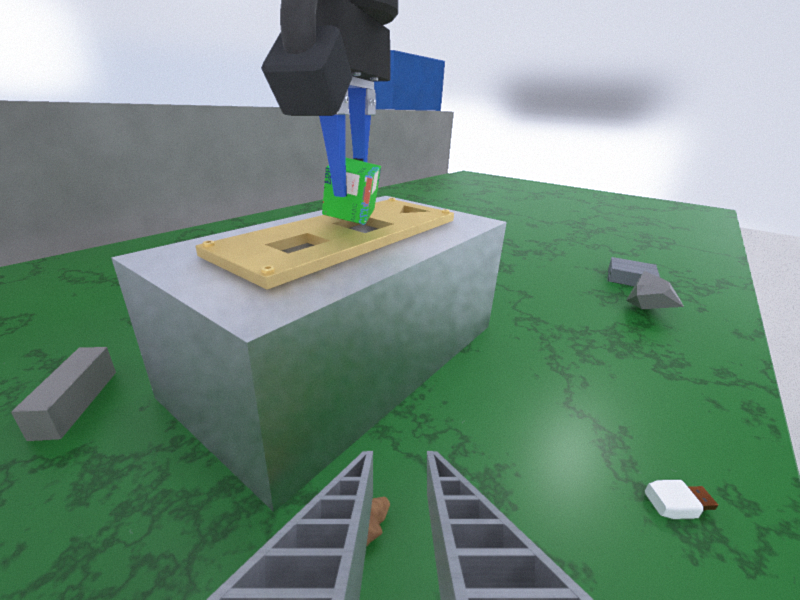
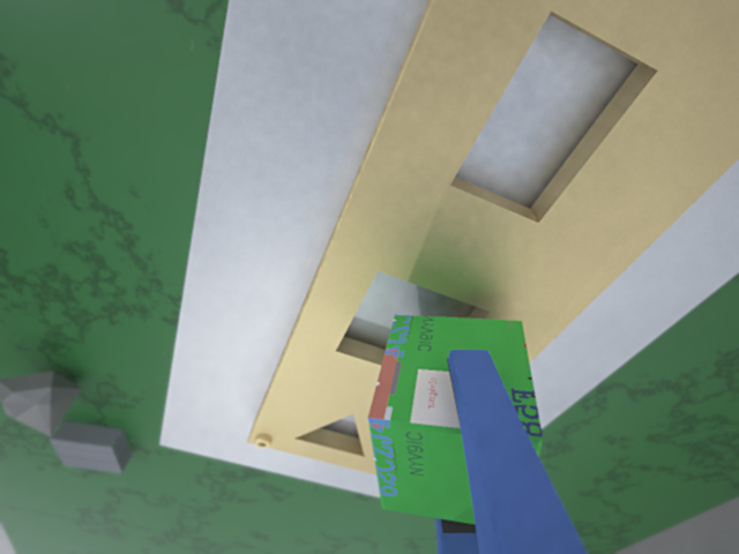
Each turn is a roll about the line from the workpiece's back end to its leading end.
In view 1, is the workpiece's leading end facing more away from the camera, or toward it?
away
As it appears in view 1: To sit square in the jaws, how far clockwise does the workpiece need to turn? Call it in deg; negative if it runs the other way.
7.3
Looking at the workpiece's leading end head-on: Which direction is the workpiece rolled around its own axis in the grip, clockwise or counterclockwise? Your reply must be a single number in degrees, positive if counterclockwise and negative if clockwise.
-7.3
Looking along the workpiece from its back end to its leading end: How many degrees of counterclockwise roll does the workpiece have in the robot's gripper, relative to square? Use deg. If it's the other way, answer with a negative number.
7.3
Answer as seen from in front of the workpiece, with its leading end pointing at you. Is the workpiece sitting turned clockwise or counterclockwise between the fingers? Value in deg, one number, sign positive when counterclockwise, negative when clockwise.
-7.3
